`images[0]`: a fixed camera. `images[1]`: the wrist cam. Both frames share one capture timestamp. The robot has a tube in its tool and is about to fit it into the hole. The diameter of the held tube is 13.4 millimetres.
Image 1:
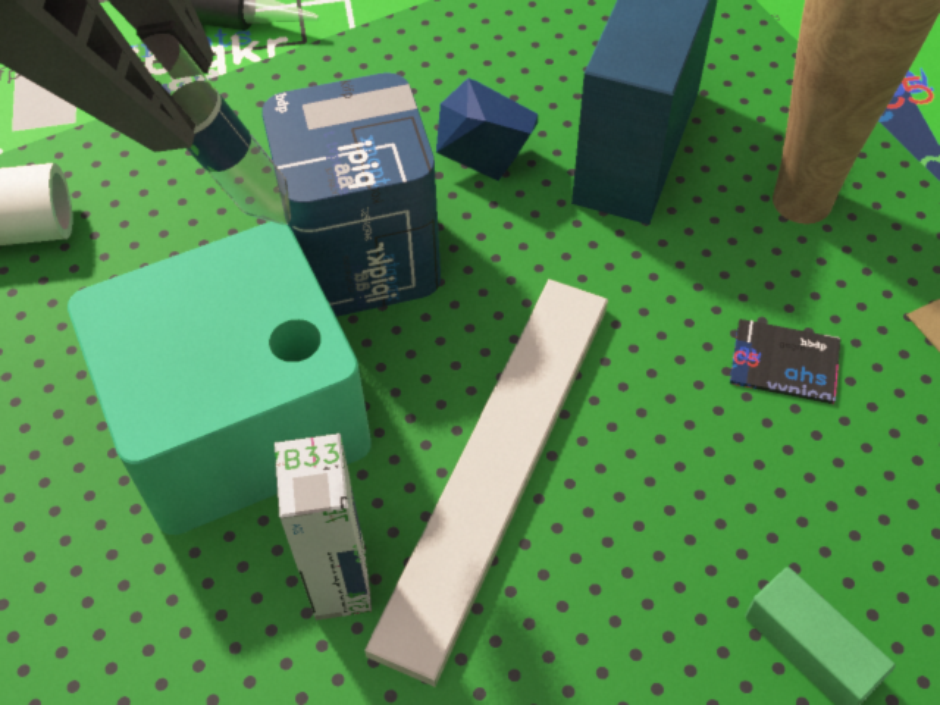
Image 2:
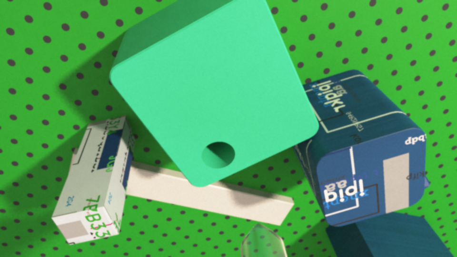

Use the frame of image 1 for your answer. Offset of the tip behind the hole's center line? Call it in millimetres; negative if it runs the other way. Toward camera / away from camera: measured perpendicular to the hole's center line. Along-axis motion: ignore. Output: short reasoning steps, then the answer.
Image 1: tip at [284, 219], hole at [295, 340]
Image 2: tip at [258, 227], hole at [218, 155]
Let g be the gap along the axis, d the offset away from image 1's camera, and s the offset to the right in image 1
s ≈ 4.6 mm
In image 1 it looks 30.0 mm out along the axis: 0.58 g + 0.82 d - 0.01 s = 30.0
In image 2 it looks 26.2 mm out along the axis: 0.61 g - 0.15 d + 0.78 s = 26.2
Solving: g = 39.3 mm, d = 8.9 mm
So: 8.9
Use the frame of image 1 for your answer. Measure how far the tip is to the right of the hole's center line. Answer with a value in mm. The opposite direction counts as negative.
4.6
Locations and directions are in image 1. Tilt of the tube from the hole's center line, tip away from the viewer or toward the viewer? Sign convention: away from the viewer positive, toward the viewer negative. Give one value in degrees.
1
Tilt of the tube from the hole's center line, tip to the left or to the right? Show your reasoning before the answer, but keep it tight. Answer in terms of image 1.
Tip at [284, 219]
50 mm back along its center line: [179, 93]
If it were straight, that would be at [250, 67]
The difference has a component of 75.4 px to the left
At about 4.75 px/mm, that's 75.4 / 4.75 = 15.9 mm
Its rear end leans asin(15.9 / 50) = 19° that way, so its tip points to the right
So: right
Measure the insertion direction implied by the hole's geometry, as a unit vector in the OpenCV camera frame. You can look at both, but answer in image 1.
[0.01, 0.55, 0.83]
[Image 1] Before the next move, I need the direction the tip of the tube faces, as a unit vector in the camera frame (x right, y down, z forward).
[0.31, 0.44, 0.84]
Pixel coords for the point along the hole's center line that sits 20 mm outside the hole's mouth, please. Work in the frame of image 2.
[223, 187]
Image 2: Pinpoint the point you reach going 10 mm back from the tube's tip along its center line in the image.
[261, 244]
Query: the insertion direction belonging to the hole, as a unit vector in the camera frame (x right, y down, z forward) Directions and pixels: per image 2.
[-0.12, -0.54, 0.83]
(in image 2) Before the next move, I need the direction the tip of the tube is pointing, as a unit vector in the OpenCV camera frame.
[-0.01, -0.27, 0.96]
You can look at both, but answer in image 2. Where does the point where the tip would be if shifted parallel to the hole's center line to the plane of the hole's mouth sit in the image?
[241, 157]
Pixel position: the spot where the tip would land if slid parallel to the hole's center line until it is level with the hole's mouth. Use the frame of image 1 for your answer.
[305, 310]
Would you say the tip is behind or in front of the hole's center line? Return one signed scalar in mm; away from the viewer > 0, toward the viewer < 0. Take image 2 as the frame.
3.4
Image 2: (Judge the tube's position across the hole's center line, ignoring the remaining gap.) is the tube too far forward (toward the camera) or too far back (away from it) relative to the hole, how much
too far back, 3.4 mm
